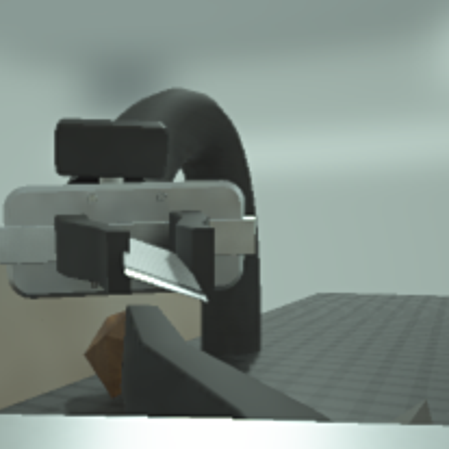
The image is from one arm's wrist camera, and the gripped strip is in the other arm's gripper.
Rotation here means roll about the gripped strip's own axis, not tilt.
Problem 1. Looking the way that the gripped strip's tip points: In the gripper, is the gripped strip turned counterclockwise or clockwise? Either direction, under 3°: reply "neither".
counterclockwise
